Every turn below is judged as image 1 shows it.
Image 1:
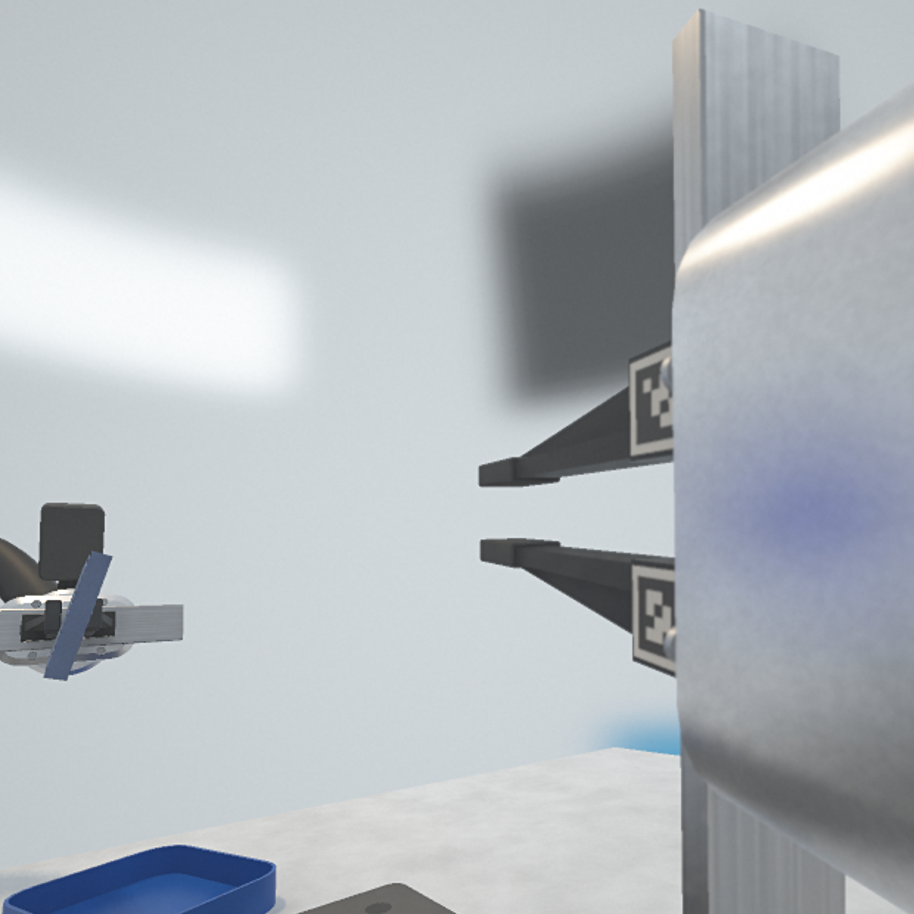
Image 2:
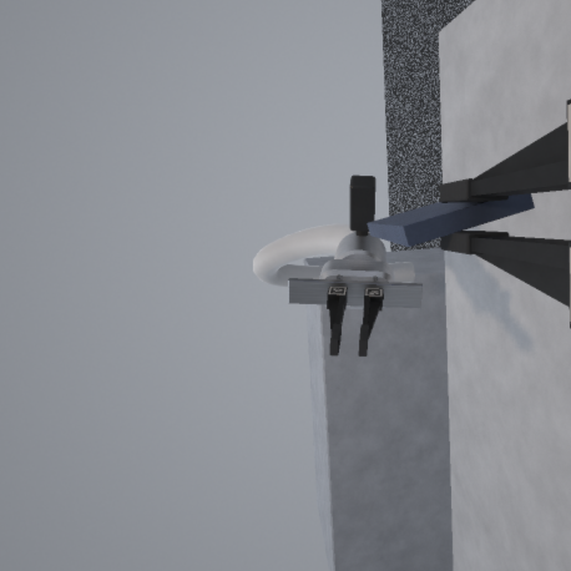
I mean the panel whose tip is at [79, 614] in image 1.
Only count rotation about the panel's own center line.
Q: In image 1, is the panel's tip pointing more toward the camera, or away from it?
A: Toward
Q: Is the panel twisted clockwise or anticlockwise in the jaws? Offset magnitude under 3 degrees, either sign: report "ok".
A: Clockwise
